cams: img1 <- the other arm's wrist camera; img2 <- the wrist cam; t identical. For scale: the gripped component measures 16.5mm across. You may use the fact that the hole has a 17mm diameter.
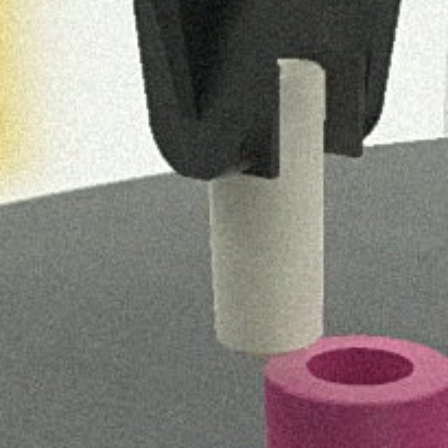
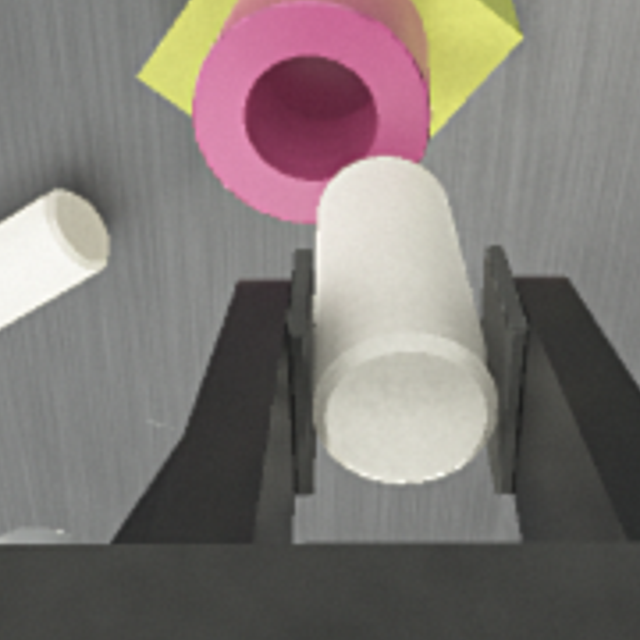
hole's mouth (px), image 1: (360, 365)
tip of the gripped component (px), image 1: (269, 338)
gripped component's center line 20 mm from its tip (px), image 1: (266, 213)
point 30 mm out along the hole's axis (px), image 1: (364, 175)
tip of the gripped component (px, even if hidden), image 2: (383, 214)
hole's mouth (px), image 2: (310, 120)
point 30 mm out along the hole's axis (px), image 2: (283, 238)
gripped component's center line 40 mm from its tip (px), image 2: (404, 405)
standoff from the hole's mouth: 4.8 mm
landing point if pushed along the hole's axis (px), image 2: (384, 196)
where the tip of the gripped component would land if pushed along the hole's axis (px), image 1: (270, 367)

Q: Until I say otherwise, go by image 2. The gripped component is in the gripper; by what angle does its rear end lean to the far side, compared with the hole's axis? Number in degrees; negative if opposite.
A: -3

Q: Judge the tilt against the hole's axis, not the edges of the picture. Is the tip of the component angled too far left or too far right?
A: Too far left

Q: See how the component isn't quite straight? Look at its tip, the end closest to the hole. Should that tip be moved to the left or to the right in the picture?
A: Right

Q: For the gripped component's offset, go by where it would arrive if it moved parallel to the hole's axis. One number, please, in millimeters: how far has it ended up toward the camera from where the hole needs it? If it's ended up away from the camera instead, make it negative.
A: -9.3 mm

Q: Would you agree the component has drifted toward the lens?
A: No
